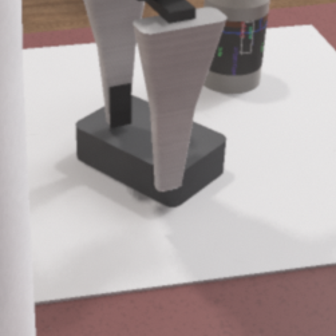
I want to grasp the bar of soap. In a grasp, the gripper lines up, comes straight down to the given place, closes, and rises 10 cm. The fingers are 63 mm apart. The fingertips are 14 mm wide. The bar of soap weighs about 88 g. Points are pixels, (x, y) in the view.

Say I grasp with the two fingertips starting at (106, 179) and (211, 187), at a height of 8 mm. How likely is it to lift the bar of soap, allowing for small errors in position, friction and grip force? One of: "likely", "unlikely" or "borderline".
unlikely
